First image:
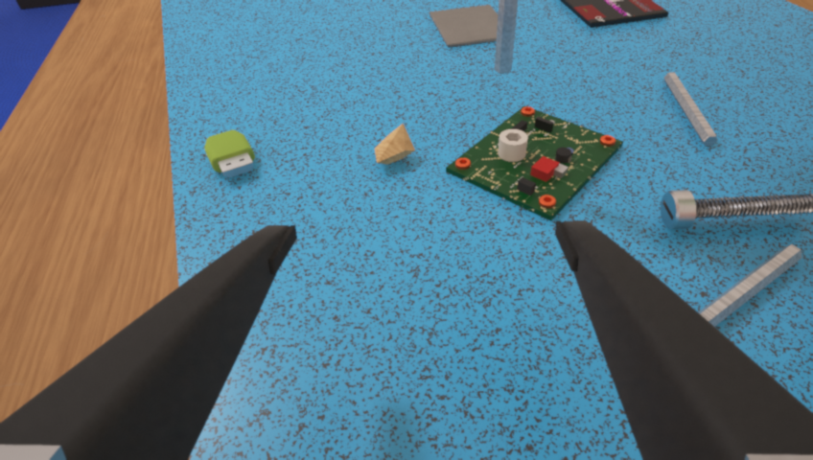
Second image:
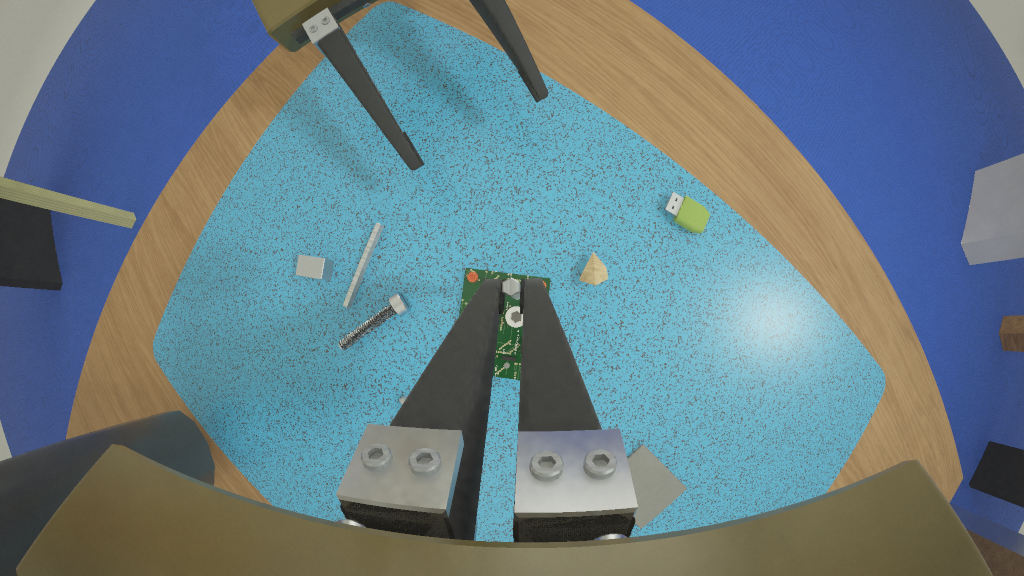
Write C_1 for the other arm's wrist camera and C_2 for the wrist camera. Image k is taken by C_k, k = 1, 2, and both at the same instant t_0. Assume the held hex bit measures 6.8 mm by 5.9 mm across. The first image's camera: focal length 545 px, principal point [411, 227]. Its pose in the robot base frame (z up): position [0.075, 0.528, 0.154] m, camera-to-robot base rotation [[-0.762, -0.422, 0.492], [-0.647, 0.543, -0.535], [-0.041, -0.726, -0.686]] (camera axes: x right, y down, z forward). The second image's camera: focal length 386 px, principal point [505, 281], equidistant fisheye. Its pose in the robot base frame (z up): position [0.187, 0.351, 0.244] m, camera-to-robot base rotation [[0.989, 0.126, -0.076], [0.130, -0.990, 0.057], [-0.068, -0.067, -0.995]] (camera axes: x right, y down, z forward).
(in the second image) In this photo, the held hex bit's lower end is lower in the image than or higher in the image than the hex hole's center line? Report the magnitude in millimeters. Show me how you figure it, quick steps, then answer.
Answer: Tip at [517, 293], hex hole at [516, 316]
Gap along the axis ≈ 37.7 mm
Pushed straight in, it lands at [519, 295]
Its miss has a component of 21.0 px toward the top of the picture
Scale that way ≈ 1.67 px/mm
Offset = 21.0 / 1.67 = 12.6 mm
Final answer: 12.6 mm higher
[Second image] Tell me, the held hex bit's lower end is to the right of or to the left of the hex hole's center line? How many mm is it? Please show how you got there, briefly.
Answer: Tip at [517, 293], hex hole at [516, 316]
Gap along the axis ≈ 37.7 mm
Pushed straight in, it lands at [519, 295]
Its miss has a component of 3.6 px right
Scale that way ≈ 1.67 px/mm
Offset = 3.6 / 1.67 = 2.2 mm
Final answer: 2.2 mm right
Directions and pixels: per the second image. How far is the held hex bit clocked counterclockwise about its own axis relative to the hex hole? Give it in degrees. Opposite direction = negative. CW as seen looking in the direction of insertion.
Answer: 8
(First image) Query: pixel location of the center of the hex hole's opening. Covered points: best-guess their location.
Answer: [513, 136]
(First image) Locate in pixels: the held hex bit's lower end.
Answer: [502, 70]
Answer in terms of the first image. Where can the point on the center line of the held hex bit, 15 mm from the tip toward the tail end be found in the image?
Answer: [505, 33]
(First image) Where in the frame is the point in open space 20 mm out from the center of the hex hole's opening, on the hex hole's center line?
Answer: [517, 97]
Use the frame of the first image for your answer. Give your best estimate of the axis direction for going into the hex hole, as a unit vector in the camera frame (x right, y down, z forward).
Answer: [0.04, 0.73, 0.69]
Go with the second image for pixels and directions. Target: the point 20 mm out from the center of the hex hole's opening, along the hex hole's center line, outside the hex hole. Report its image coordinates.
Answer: [514, 317]
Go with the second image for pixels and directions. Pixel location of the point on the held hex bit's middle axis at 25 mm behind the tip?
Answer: [515, 291]
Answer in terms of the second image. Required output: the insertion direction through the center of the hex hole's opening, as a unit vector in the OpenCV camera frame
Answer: [0.07, 0.07, 1.00]
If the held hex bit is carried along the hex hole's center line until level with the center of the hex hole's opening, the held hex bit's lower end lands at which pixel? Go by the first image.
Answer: [496, 149]
